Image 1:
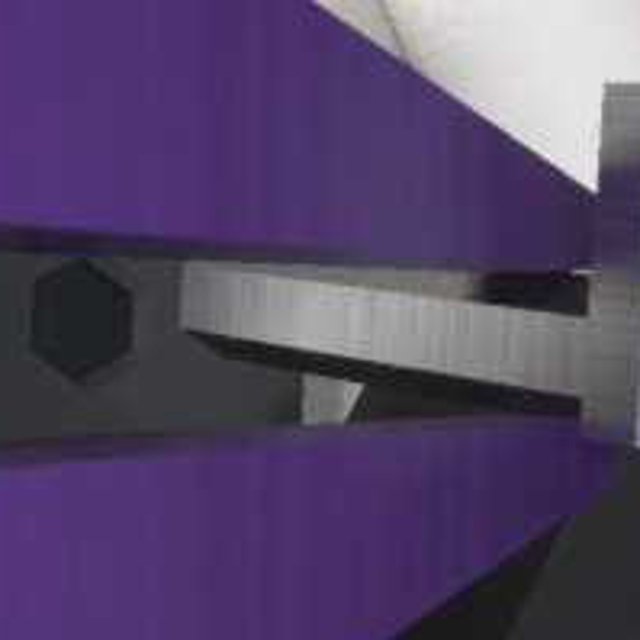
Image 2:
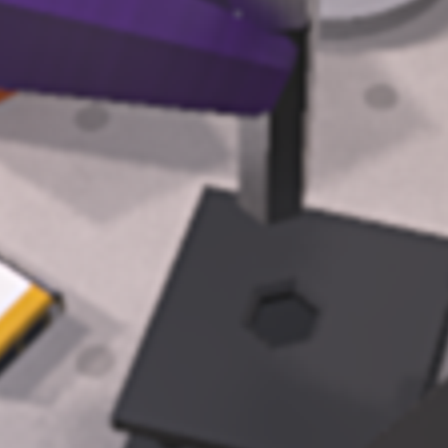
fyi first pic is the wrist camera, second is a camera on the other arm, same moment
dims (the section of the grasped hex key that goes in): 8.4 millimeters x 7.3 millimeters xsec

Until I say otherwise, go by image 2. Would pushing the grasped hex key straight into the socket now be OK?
No. Tilt the grasped hex key's rear end 2° left and 8° to the far side, pivoting on its leading end. Roll it 4° clockwise, as seen from its rear end. Shift the grasped hex key 0.6 mm right and 1.2 mm to the near side. Then push it straight in.
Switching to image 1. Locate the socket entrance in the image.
[92, 319]
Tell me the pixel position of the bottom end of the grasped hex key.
[223, 296]
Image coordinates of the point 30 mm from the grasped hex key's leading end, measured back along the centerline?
[515, 339]
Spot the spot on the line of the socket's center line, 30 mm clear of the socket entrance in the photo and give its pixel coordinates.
[300, 306]
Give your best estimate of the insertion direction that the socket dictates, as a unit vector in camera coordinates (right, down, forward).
[-0.67, 0.04, 0.74]
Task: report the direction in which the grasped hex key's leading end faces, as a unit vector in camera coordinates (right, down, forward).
[-0.72, -0.08, 0.69]
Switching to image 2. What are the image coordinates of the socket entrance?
[284, 313]
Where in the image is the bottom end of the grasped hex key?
[273, 196]
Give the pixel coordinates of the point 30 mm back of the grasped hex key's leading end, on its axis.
[277, 42]
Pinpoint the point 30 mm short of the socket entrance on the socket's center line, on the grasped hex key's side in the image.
[276, 156]
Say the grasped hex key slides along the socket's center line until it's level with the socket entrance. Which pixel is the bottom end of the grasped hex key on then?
[279, 305]
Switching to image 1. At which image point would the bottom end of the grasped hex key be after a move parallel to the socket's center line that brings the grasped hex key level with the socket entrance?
[82, 306]
